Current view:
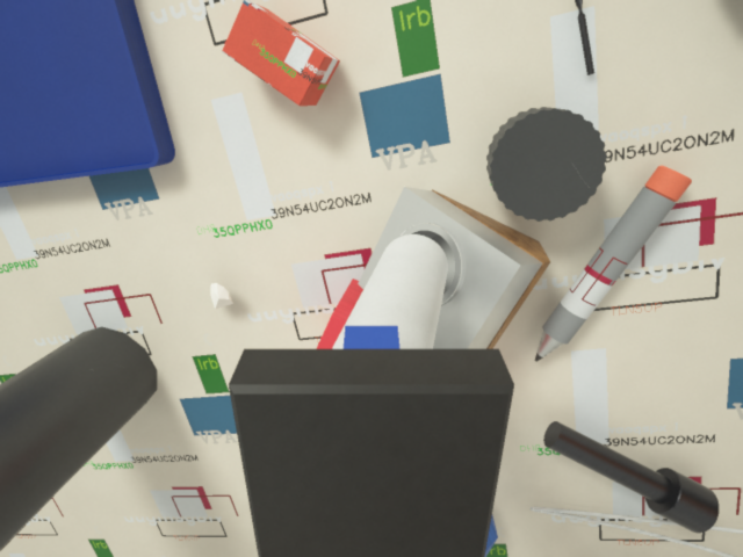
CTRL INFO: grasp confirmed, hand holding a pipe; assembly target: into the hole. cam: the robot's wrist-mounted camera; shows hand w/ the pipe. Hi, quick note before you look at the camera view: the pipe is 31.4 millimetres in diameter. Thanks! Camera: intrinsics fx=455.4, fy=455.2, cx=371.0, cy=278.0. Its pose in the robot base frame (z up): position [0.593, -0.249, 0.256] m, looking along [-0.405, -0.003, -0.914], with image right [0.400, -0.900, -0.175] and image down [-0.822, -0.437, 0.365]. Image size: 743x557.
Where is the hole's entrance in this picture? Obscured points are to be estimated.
[423, 266]

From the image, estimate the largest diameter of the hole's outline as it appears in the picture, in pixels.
71 px

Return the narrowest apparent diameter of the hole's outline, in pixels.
59 px

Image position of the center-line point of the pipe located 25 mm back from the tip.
[405, 289]

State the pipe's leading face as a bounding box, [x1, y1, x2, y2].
[381, 234, 448, 295]

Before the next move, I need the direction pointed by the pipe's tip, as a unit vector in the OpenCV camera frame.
[0.23, -0.43, 0.87]

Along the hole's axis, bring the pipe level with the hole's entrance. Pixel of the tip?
[427, 264]

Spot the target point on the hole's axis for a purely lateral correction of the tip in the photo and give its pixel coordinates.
[410, 266]

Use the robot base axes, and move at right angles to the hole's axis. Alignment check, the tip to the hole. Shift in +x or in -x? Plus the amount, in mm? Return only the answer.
-x, 1.7 mm

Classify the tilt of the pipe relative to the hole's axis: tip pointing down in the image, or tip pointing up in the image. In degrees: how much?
Up, 23°

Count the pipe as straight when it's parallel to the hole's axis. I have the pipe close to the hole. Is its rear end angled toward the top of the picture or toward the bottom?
Bottom

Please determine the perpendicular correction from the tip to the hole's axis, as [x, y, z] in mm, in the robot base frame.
[-1.7, 1.4, -0.9]

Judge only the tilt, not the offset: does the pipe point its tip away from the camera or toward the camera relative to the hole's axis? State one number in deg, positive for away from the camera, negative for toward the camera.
24

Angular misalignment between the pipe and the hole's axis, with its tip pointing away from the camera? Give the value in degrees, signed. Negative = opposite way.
24

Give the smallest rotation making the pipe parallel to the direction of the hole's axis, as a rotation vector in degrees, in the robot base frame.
[-33, 4, -3]

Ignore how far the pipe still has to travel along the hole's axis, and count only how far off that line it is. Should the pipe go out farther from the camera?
Yes

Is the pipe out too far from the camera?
No
